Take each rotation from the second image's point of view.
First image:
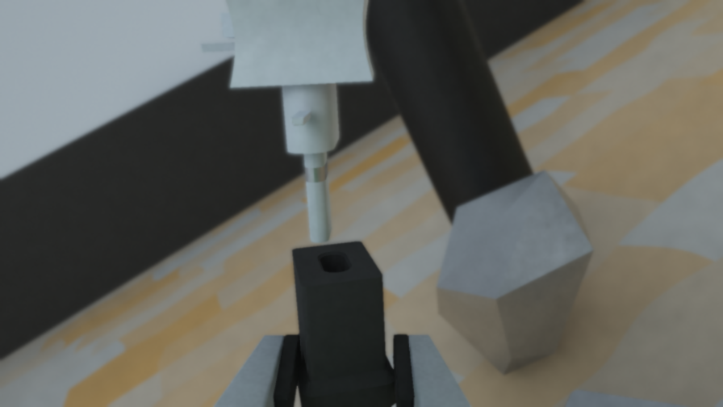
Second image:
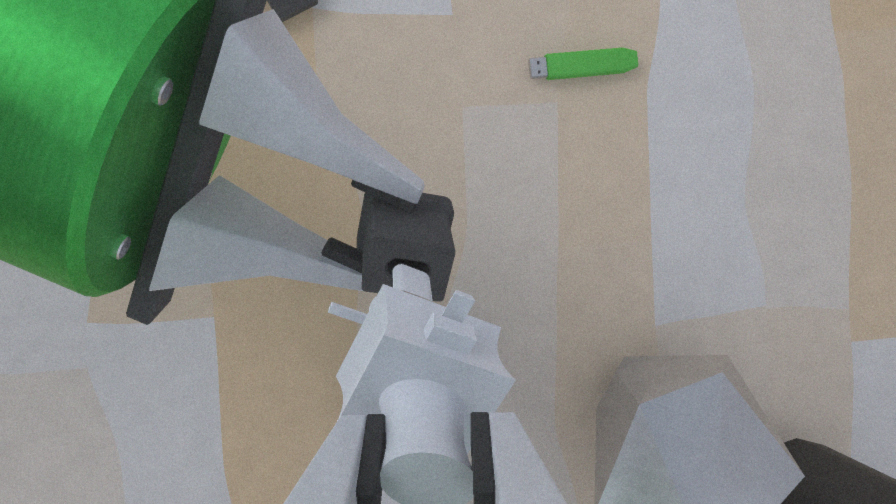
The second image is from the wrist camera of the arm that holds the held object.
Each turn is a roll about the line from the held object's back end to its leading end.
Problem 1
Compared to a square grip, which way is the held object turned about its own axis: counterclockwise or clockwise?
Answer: clockwise
